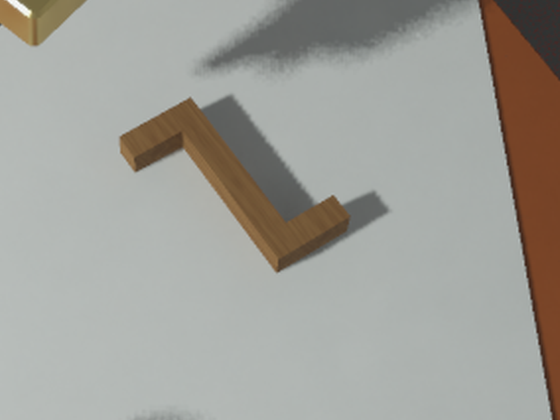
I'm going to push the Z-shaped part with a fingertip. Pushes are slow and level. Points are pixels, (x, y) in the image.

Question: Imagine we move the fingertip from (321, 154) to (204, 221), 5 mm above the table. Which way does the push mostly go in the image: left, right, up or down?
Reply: left

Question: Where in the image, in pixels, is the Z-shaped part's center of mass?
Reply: (232, 183)

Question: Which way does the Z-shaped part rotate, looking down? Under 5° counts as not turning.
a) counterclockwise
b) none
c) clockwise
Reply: c
